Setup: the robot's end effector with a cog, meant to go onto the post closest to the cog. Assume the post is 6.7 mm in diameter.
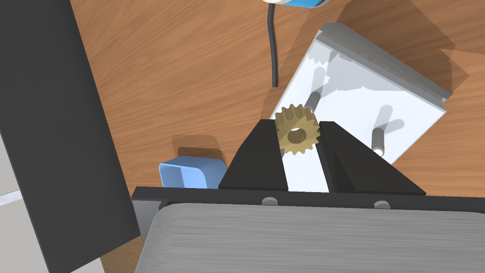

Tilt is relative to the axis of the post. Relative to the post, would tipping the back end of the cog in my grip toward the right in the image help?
No

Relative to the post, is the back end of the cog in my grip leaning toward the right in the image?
Yes

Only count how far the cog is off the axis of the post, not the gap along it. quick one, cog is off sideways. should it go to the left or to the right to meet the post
to the right

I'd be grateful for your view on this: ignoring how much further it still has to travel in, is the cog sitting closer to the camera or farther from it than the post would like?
closer

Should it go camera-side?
No.
